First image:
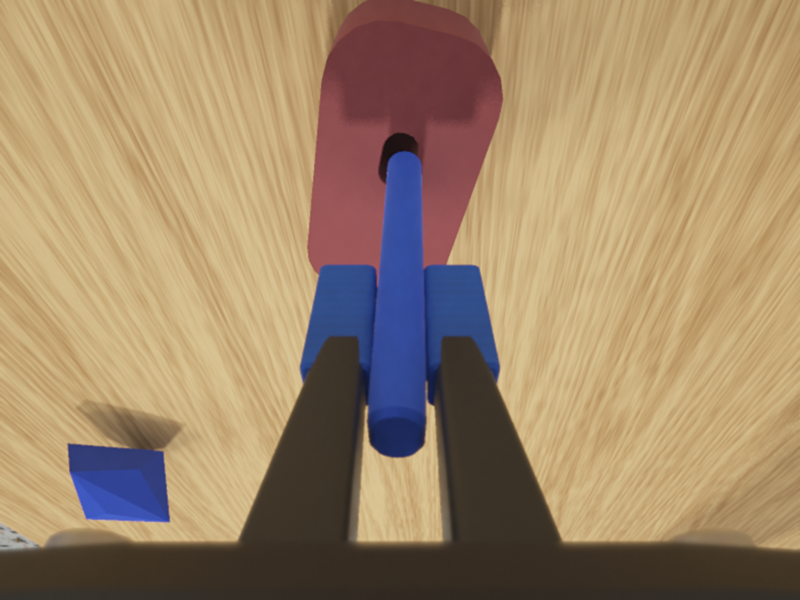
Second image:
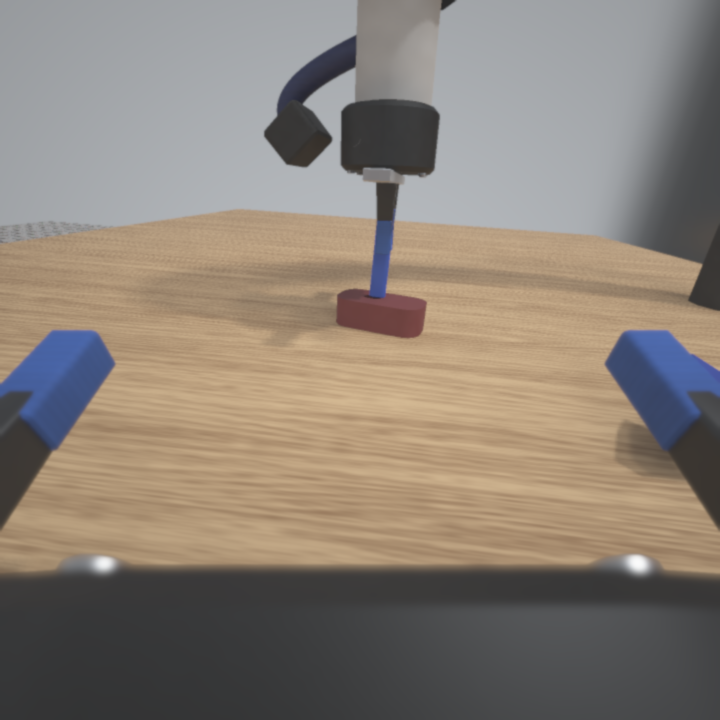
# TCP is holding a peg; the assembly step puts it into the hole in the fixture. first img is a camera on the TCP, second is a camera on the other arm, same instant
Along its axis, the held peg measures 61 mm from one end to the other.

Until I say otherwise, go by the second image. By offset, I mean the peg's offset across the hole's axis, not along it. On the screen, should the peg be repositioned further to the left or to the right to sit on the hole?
It should be repositioned further to the left.

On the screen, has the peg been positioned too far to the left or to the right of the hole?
It has been positioned too far to the right.

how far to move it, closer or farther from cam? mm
closer, 1.0 mm

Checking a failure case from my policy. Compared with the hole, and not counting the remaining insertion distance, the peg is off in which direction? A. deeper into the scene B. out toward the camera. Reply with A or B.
A

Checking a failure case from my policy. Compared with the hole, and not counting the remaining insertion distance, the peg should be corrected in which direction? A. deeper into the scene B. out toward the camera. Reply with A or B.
B

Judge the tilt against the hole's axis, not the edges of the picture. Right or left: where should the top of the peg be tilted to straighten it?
left

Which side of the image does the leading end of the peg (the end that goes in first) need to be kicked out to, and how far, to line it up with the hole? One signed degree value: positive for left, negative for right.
-2°

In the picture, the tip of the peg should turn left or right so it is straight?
right
